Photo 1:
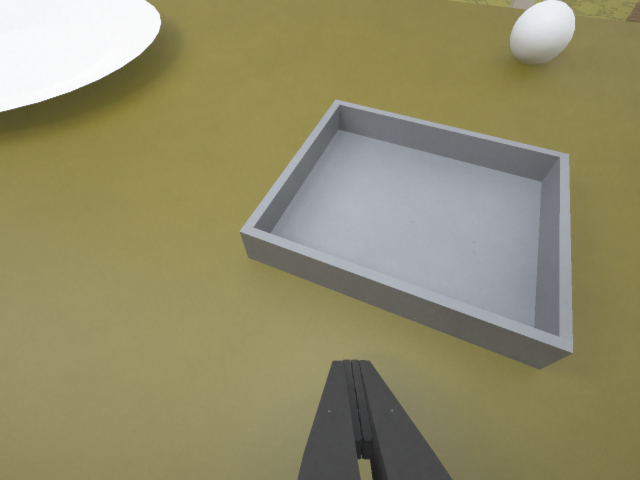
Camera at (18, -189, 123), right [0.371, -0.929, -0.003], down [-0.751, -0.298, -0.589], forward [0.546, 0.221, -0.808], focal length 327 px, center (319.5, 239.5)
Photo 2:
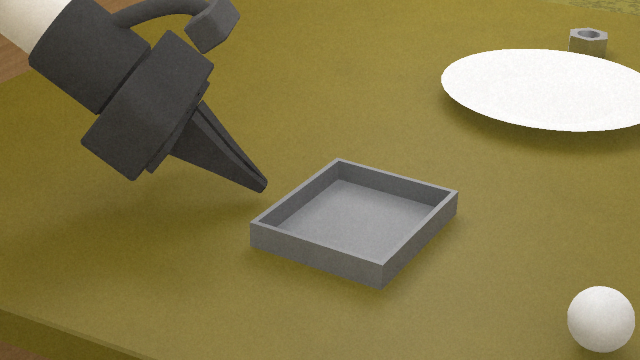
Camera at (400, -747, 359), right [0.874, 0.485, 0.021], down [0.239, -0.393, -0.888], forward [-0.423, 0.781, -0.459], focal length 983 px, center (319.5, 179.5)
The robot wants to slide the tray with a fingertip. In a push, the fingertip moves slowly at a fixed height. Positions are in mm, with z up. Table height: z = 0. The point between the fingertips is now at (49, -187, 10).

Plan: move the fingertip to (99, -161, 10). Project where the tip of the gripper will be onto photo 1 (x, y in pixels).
(329, 233)

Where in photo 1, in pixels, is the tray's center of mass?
(412, 209)

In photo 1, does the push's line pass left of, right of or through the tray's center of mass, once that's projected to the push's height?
Left of it

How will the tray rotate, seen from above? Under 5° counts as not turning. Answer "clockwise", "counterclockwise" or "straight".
clockwise

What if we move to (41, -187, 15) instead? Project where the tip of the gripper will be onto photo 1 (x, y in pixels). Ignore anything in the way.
(343, 388)
